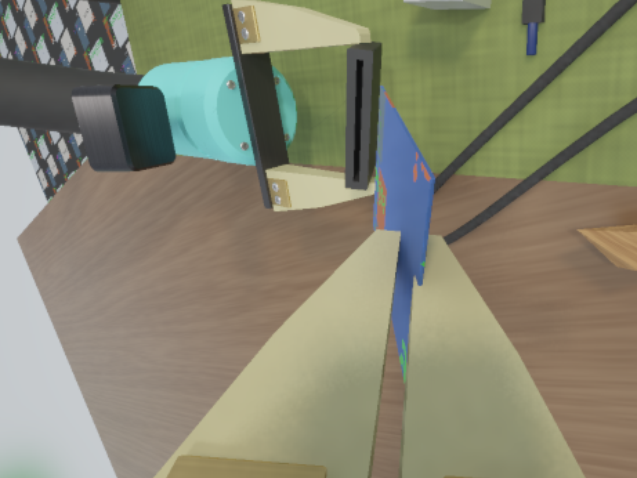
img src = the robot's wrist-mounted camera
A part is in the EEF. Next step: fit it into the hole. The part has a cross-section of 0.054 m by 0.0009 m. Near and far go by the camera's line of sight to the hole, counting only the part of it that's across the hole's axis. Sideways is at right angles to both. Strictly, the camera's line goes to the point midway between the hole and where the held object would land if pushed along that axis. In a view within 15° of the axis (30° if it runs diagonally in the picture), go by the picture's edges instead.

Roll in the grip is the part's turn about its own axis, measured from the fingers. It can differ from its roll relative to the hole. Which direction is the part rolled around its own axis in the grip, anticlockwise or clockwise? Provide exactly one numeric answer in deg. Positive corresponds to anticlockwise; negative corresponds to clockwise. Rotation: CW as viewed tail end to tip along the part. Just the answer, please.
0.0
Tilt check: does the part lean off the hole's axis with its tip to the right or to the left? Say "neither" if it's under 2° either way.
Left
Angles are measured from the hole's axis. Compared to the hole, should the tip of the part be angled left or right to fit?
Right.
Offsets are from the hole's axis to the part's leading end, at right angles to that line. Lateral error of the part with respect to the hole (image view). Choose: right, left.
Right
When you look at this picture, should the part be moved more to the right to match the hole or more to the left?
left
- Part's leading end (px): (377, 160)
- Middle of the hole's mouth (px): (357, 124)
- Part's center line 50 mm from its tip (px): (395, 221)
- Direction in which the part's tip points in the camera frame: [-0.19, -0.49, 0.85]
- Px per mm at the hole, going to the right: 2.2
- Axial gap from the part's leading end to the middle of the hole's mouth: 43.0 mm
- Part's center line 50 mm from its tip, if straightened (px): (357, 219)
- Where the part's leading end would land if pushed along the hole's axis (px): (388, 129)
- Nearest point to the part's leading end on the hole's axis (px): (340, 154)
